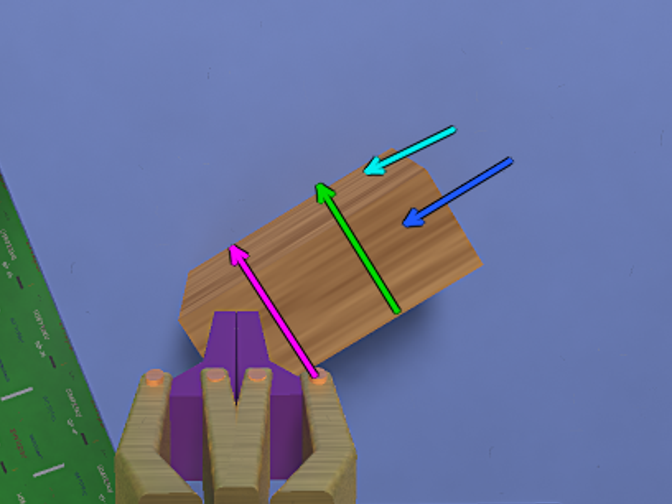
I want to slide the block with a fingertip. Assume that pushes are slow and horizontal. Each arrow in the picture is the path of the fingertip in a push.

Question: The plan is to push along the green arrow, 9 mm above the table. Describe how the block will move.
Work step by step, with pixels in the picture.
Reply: The push goes from (397, 311) to (319, 186).
In the picture, it goes mostly up.
The center of mass is at (321, 268). Projected to the push's height, it's at (316, 255).
The push's line passes right of the center of mass.
Pushing up, right of the center of mass, turns it counterclockwise.
Answer: It slides, and turns counterclockwise by about 55° (seen from above).
